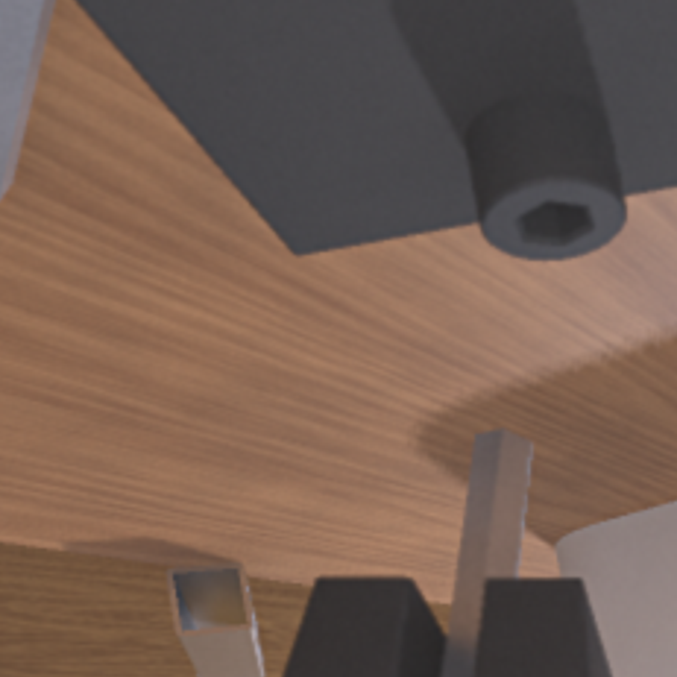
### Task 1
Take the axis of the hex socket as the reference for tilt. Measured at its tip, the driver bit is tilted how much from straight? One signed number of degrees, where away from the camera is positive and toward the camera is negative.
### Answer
+18.2°

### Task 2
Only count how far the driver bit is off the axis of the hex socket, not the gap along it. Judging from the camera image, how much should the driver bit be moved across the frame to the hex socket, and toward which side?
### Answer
10.2 mm toward the right

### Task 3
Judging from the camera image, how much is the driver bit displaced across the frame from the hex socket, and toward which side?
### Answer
10.2 mm toward the left

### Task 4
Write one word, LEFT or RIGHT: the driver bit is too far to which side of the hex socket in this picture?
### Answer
LEFT

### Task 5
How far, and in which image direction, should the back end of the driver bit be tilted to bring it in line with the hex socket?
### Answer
13.3° to the right

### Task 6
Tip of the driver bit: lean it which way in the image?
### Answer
Left

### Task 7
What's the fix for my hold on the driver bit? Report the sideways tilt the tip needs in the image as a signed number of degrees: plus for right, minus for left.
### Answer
-13.3°

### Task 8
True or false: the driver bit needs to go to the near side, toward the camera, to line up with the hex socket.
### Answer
True

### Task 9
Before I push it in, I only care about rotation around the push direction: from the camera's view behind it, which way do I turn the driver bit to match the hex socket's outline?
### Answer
Counterclockwise

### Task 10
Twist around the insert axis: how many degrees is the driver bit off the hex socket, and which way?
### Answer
13.4°, clockwise

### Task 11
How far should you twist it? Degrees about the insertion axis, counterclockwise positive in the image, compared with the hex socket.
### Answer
+13.4
